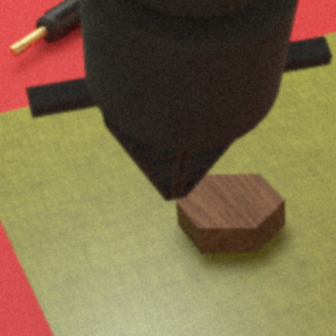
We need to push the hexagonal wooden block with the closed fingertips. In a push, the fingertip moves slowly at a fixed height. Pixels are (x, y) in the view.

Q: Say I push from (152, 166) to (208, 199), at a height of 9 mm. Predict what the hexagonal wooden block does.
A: It slides along with almost no turn.
